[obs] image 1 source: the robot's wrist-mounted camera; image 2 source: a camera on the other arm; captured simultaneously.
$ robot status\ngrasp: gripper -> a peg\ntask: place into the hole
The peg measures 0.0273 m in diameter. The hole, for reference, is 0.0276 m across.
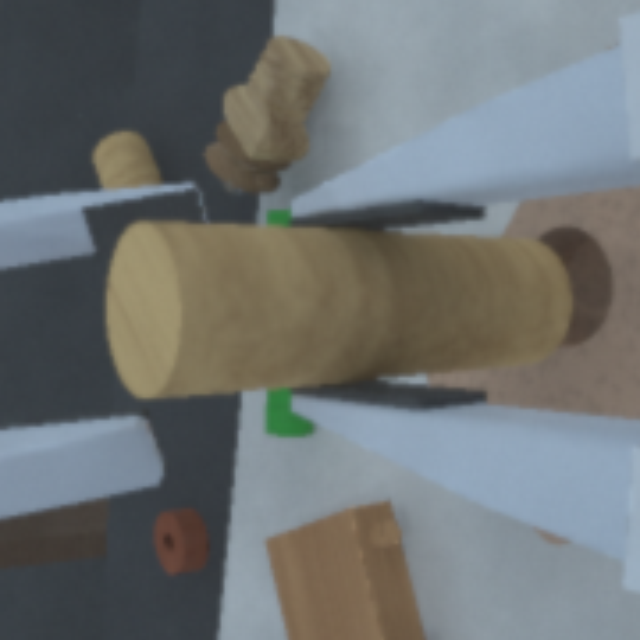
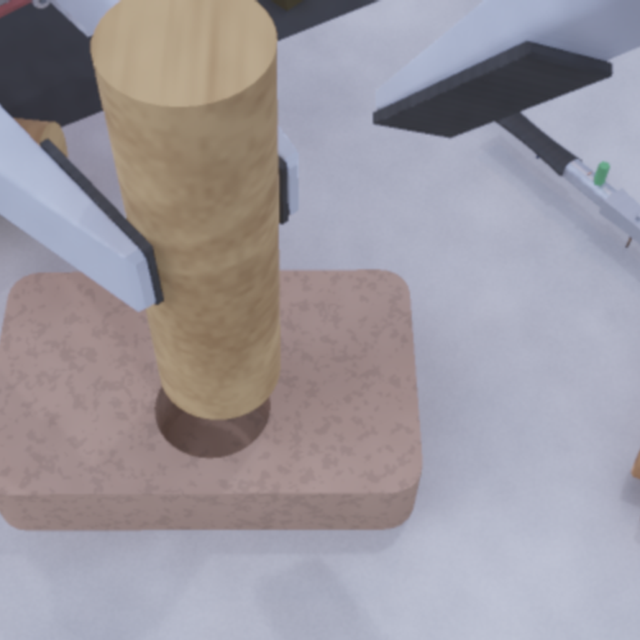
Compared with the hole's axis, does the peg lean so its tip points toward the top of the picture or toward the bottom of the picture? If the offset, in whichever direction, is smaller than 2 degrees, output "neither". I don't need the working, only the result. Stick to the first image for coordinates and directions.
neither

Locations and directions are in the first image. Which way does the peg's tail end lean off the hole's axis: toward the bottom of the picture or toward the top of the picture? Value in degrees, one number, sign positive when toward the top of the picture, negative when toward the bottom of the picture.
-1

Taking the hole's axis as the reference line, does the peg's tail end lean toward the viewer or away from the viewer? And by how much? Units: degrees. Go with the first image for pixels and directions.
1 degree away
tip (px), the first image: (522, 301)
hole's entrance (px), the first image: (563, 286)
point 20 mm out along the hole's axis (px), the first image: (509, 285)
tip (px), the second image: (219, 366)
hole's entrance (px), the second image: (212, 406)
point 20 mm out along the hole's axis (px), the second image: (204, 360)
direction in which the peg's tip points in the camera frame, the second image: [0.00, 0.51, 0.86]
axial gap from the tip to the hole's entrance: 15 mm
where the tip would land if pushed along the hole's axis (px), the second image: (224, 400)
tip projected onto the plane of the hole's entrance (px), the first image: (562, 301)

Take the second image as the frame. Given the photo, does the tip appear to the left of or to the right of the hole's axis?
right
